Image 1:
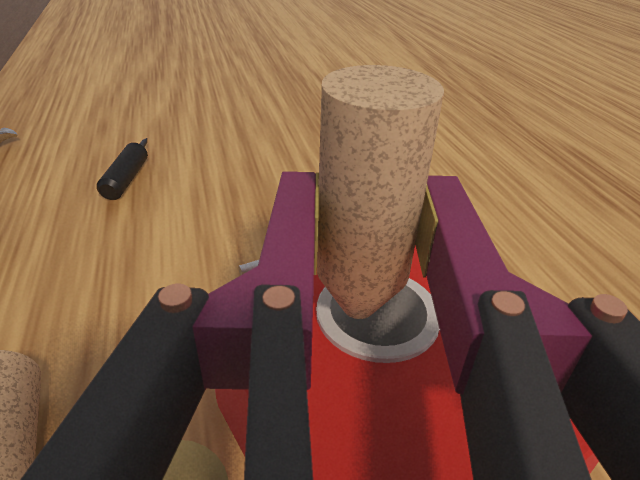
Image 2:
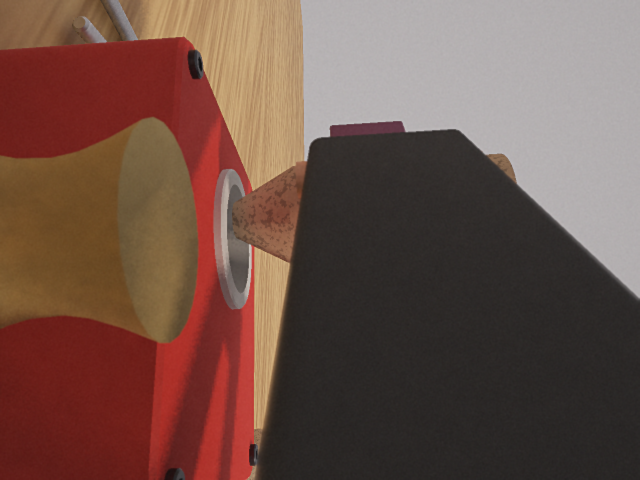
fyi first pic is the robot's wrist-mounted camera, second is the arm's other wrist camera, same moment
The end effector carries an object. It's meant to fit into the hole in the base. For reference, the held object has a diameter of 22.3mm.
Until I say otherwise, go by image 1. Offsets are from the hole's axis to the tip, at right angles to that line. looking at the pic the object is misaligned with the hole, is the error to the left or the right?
to the left
